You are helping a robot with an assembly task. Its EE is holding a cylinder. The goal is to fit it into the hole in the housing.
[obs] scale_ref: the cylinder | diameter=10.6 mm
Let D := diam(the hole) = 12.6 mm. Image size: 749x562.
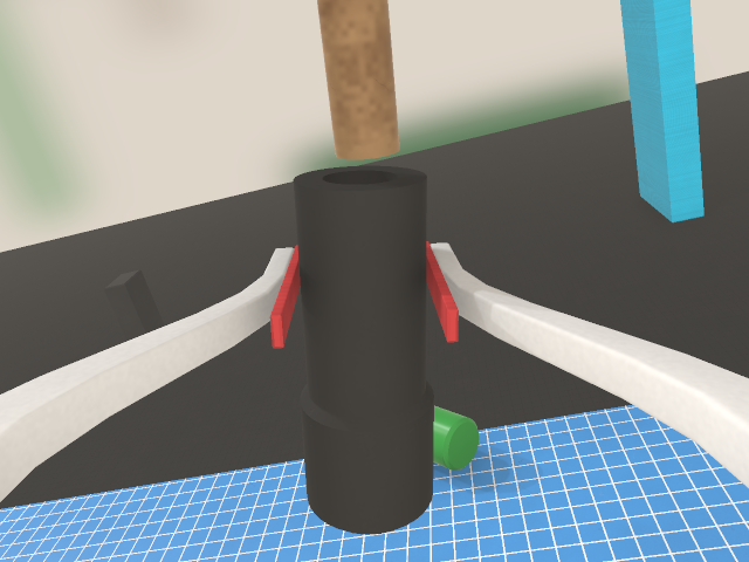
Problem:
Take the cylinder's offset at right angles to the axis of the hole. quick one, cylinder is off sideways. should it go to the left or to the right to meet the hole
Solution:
to the left
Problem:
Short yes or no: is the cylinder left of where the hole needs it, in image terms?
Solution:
No
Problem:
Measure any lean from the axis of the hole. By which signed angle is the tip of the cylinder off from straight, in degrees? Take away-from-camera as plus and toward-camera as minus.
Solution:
+3°
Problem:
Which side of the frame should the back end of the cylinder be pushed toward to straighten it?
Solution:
Right
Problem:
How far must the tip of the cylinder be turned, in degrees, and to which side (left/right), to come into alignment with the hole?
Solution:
4 degrees, left
